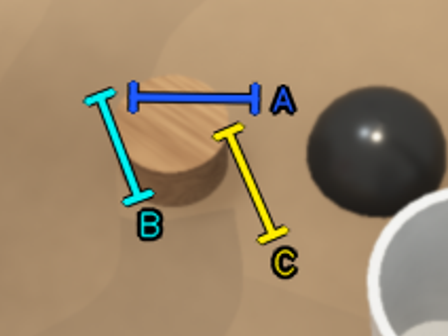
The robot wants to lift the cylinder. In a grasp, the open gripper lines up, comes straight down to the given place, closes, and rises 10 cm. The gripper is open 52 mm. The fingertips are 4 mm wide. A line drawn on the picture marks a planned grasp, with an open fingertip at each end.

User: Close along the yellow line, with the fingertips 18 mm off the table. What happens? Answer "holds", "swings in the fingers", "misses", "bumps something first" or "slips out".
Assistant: bumps something first
